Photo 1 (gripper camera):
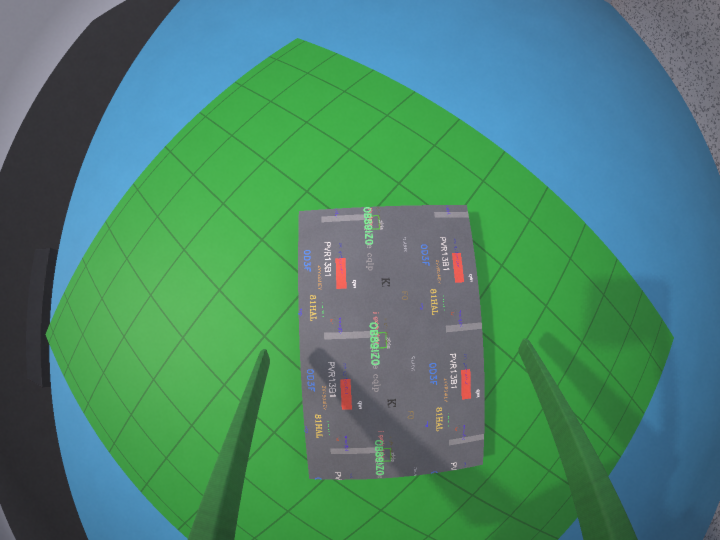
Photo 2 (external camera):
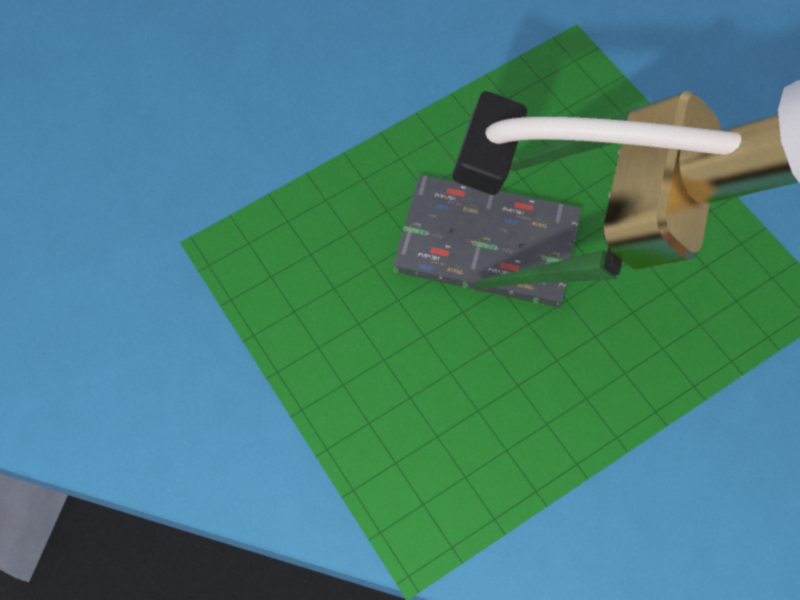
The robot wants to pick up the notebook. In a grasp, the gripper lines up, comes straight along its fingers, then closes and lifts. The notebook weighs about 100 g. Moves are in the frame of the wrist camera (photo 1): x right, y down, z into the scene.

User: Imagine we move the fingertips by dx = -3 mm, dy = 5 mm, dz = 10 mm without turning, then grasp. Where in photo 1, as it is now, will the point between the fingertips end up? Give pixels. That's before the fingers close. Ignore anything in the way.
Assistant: (391, 358)

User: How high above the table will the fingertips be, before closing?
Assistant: 18 mm

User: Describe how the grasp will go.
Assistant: The fingers miss it, and close on air.
